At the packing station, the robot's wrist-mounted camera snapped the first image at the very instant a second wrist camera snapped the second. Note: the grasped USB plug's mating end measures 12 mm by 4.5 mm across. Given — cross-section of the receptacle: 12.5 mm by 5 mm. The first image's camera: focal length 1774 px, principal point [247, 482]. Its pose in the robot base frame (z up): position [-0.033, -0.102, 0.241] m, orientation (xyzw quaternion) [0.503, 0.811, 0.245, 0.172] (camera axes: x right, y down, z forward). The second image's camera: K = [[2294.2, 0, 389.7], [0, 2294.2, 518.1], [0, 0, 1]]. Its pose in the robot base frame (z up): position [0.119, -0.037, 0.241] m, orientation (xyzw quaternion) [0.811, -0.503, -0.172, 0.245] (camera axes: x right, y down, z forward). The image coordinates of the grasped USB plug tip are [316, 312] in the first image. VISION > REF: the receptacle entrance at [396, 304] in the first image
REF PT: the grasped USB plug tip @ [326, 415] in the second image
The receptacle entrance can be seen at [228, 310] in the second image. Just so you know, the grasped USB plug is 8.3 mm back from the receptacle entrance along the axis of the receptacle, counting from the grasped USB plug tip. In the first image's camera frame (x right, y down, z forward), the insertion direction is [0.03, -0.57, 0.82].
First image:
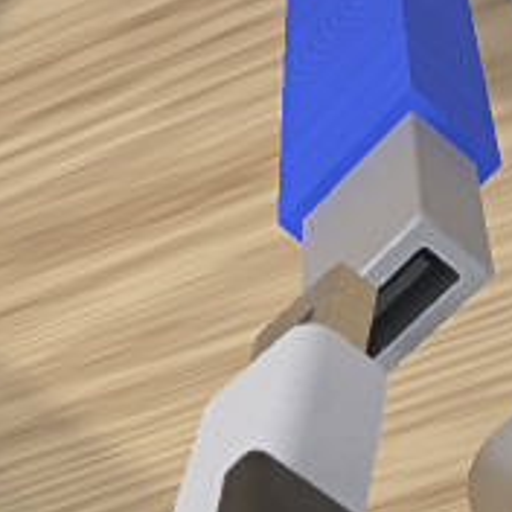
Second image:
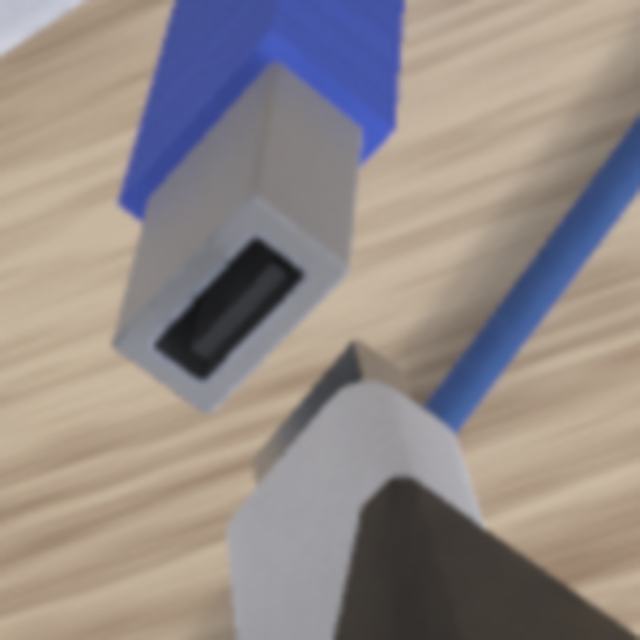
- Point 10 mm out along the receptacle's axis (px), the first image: [400, 359]
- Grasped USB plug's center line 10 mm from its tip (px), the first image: [299, 382]
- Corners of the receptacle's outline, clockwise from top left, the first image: [331, 332], [423, 243], [463, 276], [370, 362]
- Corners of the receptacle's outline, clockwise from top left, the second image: [255, 233], [309, 274], [202, 384], [149, 345]
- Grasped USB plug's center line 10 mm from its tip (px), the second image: [339, 478]
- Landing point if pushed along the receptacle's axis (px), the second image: [332, 355]
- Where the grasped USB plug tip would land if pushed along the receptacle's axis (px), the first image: [316, 268]

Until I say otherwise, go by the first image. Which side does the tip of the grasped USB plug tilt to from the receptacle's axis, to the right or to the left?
Right

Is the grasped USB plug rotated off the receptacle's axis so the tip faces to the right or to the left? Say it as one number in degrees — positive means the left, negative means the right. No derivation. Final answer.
-9

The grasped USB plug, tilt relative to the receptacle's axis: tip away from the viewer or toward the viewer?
Toward

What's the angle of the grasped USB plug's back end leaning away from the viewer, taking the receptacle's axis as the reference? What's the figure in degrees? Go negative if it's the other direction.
6

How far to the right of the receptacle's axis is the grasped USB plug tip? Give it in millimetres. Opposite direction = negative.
-7.3

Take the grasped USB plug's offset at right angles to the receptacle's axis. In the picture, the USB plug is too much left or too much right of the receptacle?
Too much left

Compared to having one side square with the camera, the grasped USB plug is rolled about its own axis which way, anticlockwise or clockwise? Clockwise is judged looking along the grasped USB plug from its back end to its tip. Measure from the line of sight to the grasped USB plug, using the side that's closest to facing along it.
Clockwise

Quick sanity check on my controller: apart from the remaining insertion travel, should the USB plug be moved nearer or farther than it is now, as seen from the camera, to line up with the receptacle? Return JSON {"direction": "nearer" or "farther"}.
{"direction": "farther"}

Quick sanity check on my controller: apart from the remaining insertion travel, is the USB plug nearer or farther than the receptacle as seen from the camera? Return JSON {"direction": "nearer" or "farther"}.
{"direction": "nearer"}

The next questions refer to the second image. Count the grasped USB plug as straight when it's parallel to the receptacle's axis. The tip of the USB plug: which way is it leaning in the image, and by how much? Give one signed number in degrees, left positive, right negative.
7°
